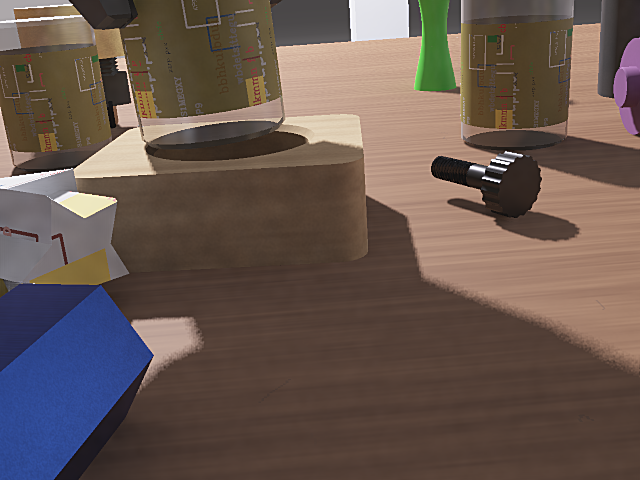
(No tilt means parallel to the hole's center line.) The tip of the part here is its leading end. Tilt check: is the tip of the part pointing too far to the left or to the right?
right
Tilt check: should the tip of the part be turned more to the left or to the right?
left
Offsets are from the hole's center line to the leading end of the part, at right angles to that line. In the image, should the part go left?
No
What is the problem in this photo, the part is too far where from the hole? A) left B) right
A
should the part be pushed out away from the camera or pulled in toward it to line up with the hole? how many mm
pulled in toward the camera, 6 mm
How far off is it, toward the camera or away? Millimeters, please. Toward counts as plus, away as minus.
-6 mm
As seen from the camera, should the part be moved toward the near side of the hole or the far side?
near
